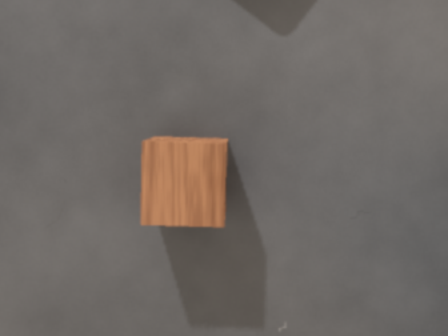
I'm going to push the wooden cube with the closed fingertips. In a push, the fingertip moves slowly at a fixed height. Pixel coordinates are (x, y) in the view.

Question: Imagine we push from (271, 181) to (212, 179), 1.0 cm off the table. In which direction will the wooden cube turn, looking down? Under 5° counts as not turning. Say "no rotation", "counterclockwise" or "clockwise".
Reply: no rotation
